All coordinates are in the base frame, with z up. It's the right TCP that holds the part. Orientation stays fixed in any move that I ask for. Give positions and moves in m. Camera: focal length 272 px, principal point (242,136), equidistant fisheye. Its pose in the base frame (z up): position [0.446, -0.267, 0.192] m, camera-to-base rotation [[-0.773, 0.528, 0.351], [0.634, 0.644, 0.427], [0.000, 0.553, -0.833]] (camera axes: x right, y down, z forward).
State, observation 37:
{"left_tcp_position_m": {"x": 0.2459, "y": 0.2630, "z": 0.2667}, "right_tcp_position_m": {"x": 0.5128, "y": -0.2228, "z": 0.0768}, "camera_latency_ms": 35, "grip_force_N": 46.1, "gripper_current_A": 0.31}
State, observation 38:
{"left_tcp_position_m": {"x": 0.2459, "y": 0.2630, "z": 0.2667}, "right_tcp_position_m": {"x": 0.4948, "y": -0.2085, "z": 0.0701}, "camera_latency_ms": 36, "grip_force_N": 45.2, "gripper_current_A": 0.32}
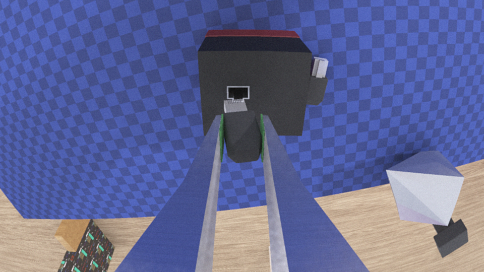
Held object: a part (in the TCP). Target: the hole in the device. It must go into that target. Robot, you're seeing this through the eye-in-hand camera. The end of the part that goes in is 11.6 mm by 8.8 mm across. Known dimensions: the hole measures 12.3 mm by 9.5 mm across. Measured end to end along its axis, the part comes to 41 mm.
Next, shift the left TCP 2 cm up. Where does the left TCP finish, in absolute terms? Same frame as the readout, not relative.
{"x": 0.2459, "y": 0.2630, "z": 0.2867}
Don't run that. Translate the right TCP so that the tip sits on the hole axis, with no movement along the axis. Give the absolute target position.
{"x": 0.4919, "y": -0.2083, "z": 0.0701}
